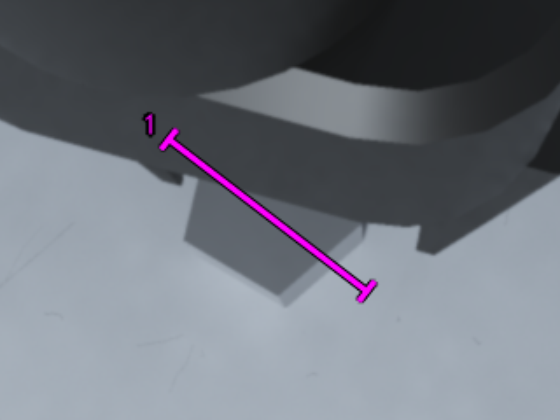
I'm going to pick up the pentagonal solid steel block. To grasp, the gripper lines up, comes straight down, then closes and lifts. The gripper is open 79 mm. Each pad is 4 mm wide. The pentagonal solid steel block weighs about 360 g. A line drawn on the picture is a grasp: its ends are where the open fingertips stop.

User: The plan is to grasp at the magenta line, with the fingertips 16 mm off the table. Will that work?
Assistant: Yes
